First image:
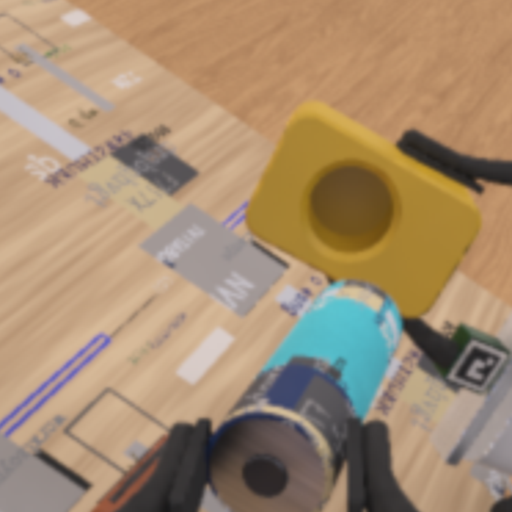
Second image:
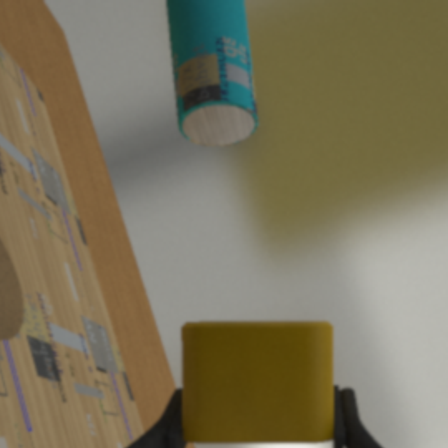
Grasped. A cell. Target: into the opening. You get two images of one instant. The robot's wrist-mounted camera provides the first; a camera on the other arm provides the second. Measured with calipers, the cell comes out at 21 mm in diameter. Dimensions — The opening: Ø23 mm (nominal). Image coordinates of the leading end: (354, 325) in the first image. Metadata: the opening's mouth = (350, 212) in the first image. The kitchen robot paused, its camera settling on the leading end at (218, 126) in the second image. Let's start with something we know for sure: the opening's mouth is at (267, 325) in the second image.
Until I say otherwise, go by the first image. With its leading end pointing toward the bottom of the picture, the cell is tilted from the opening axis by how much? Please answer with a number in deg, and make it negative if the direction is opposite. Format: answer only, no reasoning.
-1
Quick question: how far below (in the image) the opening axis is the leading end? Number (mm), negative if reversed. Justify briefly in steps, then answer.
Leading end at (354, 325), opening at (350, 212)
Gap along the axis ≈ 51.8 mm
Pushed straight in, it lands at (353, 264)
Its miss has a component of 52.3 px toward the bottom of the picture
Scale that way ≈ 3.74 px/mm
Offset = 52.3 / 3.74 = 14.0 mm
Final answer: +14.0
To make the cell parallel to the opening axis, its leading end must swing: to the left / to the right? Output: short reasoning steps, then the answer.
Leading end at (354, 325)
50 mm back along its center line: (298, 420)
If it were straight, that would be at (356, 418)
The difference has a component of 58.4 px to the left
At about 5.76 px/mm, that's 58.4 / 5.76 = 10.1 mm
Its back end leans asin(10.1 / 50) = 12° that way, so its leading end points to the right
Final answer: left
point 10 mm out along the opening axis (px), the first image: (350, 220)
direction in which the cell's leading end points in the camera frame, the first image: [0.25, -0.43, 0.87]
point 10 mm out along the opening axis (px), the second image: (266, 289)
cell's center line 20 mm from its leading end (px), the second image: (211, 55)
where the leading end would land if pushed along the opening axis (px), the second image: (221, 324)
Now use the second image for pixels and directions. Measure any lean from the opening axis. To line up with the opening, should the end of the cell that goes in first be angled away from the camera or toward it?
away
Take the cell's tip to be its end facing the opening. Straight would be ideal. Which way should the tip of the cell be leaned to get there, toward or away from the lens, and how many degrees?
Away from the lens, 10°
